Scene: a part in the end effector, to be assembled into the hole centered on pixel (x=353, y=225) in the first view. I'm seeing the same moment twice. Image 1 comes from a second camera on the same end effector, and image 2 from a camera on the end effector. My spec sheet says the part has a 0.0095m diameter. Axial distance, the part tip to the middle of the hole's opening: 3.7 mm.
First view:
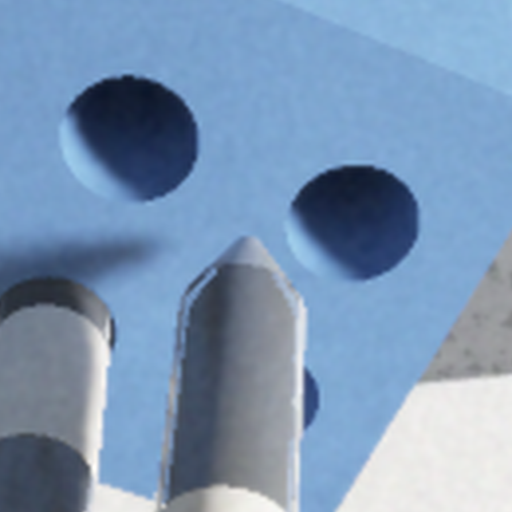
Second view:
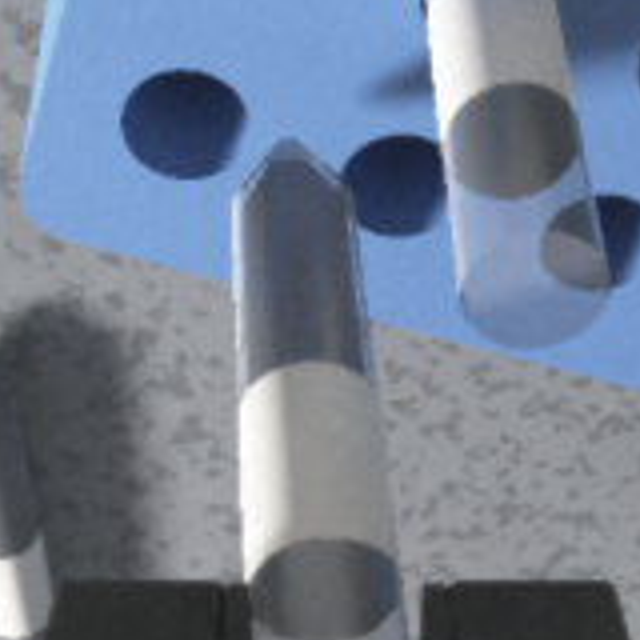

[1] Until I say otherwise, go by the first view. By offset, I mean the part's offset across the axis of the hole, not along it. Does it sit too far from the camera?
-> No.
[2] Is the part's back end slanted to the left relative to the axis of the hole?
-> Yes
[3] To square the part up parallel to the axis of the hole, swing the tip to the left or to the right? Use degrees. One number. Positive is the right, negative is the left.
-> -3
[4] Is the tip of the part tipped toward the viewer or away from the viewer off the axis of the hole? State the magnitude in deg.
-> Toward, 2 deg
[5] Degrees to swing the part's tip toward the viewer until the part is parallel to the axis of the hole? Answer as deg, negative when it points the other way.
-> -2
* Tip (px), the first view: [247, 248]
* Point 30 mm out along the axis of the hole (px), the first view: [368, 474]
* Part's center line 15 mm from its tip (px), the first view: [237, 372]
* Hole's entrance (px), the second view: [185, 126]
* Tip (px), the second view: [288, 149]
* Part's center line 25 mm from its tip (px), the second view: [304, 348]
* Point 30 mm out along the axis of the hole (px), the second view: [171, 374]
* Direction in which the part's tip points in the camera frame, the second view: [-0.07, -0.74, 0.67]
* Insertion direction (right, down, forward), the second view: [-0.02, -0.76, 0.65]
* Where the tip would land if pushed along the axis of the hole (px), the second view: [287, 123]
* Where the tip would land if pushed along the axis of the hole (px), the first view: [247, 221]
